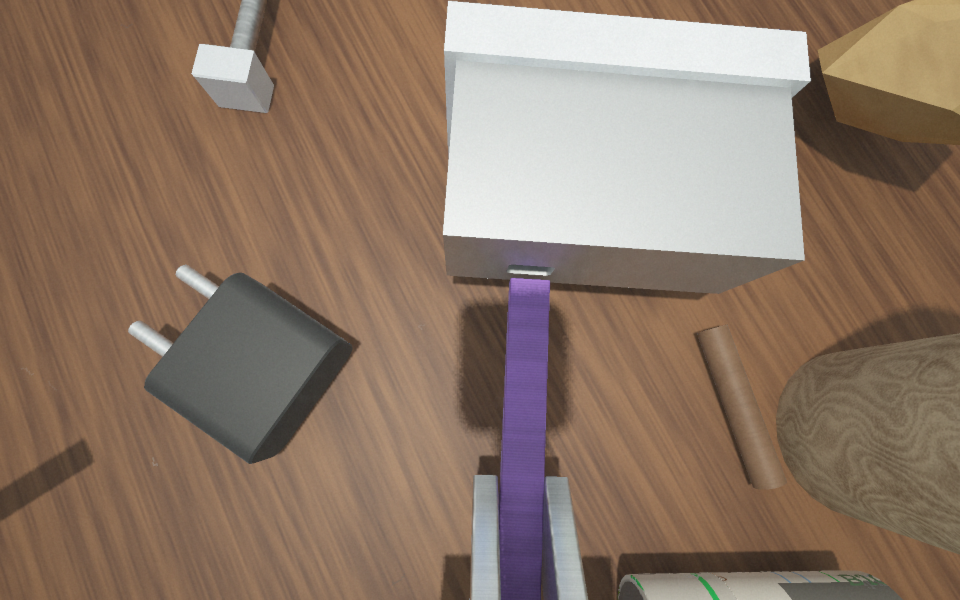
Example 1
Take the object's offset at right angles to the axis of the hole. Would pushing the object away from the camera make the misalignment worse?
Yes
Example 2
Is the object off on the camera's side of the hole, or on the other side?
the other side
